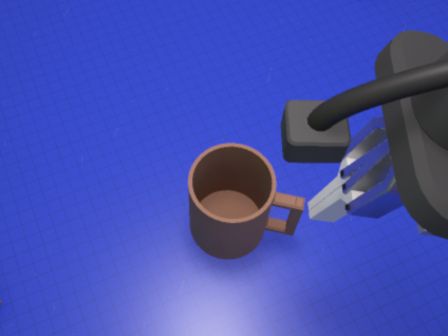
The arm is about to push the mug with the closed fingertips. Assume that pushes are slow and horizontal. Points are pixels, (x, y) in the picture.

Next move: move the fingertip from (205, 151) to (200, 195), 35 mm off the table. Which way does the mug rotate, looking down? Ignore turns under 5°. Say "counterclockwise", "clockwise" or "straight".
counterclockwise
